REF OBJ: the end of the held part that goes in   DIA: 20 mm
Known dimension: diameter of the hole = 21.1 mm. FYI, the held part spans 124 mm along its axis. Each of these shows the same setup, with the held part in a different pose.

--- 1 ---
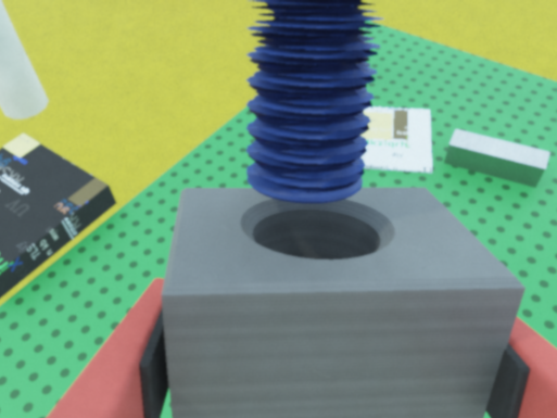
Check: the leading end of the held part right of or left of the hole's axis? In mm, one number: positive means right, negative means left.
-2.6

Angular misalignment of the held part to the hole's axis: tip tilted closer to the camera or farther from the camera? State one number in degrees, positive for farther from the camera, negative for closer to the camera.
0
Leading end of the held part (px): [304, 183]
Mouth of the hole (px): [316, 223]
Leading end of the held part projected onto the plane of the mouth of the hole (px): [302, 210]
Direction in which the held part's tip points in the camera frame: [-0.03, 0.88, 0.48]
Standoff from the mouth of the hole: 5.0 mm

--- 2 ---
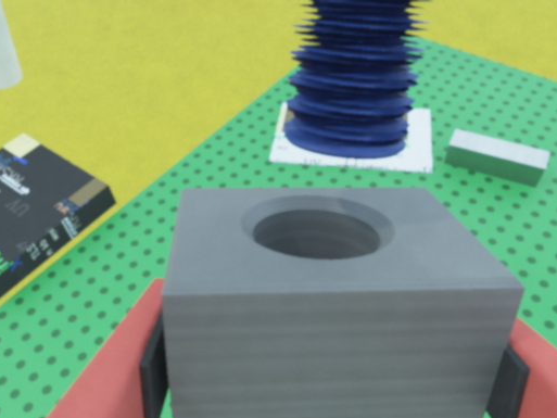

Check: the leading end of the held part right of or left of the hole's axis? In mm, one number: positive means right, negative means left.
3.1

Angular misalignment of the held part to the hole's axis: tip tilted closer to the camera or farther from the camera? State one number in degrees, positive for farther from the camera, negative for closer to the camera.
-1
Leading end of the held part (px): [343, 143]
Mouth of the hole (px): [316, 223]
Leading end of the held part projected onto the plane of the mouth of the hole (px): [336, 213]
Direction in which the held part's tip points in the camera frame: [-0.07, 0.88, 0.46]
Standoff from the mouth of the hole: 12.2 mm

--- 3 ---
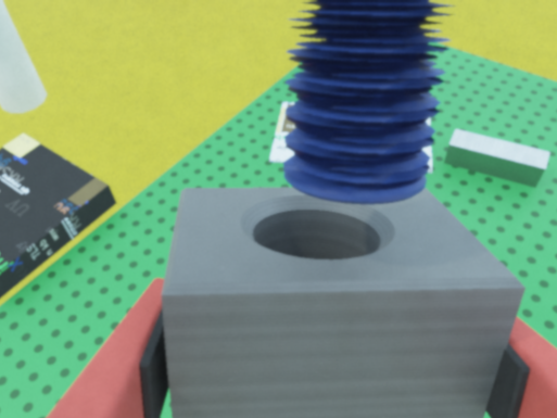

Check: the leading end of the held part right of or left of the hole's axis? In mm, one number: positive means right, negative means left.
4.7

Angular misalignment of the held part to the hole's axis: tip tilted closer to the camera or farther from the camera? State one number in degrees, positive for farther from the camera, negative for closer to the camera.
-1
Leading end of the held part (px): [353, 180]
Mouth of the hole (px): [316, 223]
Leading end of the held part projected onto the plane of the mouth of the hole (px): [345, 249]
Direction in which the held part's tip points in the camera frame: [-0.02, 0.89, 0.46]
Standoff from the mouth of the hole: 10.6 mm

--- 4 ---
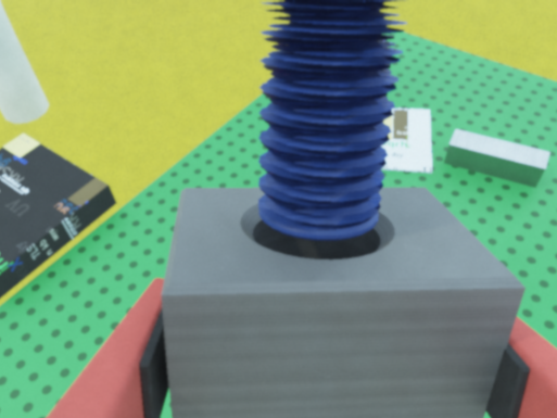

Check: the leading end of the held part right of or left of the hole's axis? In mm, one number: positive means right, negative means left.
0.0

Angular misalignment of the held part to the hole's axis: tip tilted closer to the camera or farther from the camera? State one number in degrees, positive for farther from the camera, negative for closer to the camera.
0
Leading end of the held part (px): [317, 216]
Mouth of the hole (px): [316, 223]
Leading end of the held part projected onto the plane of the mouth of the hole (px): [316, 223]
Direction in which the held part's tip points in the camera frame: [-0.03, 0.88, 0.48]
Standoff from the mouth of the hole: 1.3 mm

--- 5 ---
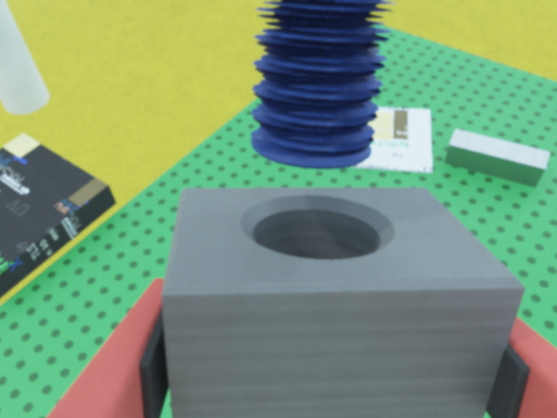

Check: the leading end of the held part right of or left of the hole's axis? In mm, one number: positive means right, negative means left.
-1.9

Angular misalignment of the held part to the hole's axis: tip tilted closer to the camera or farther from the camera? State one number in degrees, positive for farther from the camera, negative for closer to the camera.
1
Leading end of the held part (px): [310, 150]
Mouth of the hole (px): [316, 223]
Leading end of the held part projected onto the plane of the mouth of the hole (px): [306, 212]
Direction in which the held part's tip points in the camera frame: [-0.05, 0.87, 0.49]
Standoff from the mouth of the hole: 10.9 mm

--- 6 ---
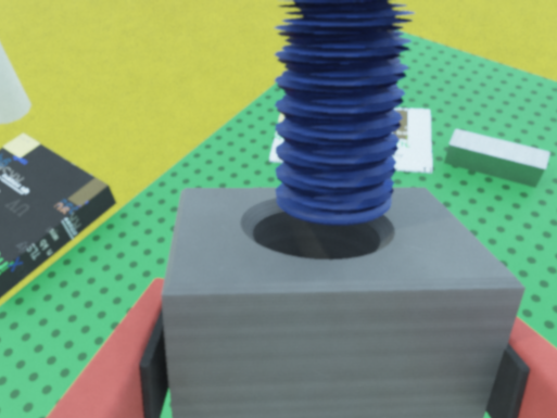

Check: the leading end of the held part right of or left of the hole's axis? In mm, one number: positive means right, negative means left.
2.3

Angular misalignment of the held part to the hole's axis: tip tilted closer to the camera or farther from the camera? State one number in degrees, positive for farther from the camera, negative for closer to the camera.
1
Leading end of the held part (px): [332, 202]
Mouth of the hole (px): [316, 223]
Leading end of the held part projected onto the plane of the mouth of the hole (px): [331, 213]
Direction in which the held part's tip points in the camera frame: [0.01, 0.87, 0.49]
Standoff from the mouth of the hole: 2.1 mm

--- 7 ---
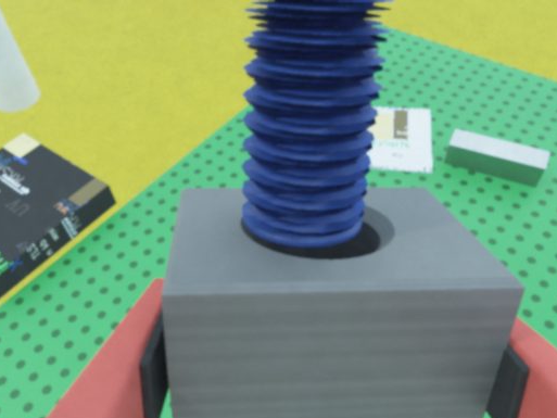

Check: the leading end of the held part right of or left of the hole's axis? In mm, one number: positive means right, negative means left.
-2.5

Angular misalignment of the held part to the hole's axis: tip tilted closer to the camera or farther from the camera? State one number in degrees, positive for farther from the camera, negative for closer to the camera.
1
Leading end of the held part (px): [301, 221]
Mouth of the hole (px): [316, 223]
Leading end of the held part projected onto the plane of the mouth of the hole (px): [301, 223]
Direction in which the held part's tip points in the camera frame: [-0.04, 0.87, 0.50]
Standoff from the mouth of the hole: 0.4 mm
